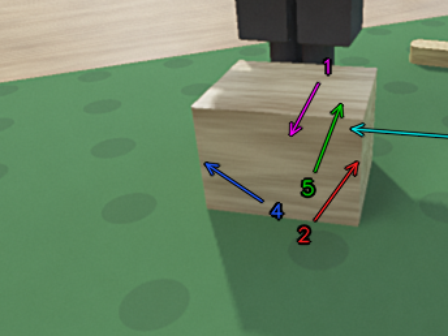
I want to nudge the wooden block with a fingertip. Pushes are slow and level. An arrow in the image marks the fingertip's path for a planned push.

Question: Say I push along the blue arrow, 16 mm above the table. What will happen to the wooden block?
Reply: It slides, and turns clockwise by about 25° (seen from above).
